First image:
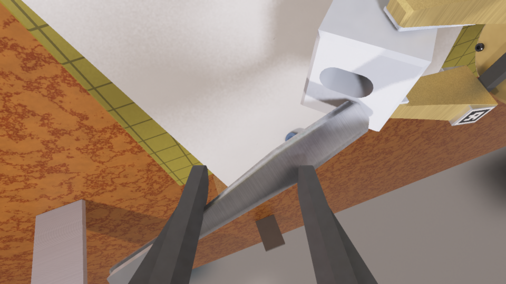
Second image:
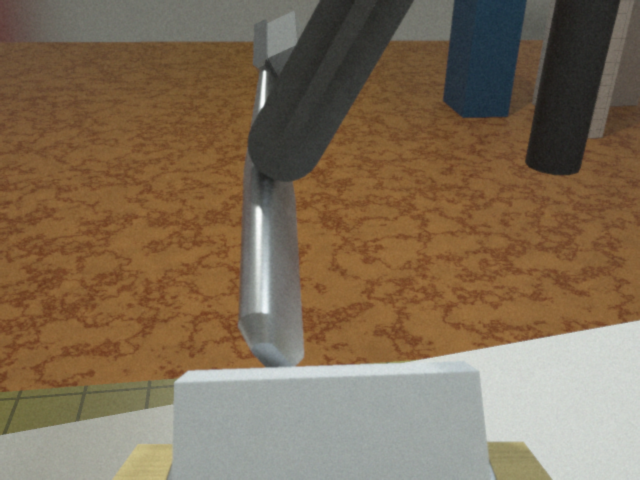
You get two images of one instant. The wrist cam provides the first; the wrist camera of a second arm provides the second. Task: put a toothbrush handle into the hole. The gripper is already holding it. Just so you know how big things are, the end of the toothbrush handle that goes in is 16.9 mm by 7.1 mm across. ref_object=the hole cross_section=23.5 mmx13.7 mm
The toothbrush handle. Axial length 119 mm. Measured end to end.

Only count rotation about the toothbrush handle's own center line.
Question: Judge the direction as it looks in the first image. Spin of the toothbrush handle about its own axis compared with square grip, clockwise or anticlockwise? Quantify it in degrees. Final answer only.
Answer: 24° clockwise
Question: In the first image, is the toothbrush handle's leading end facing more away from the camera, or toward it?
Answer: Away
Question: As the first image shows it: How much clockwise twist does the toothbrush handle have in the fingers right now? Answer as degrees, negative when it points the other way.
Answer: 24
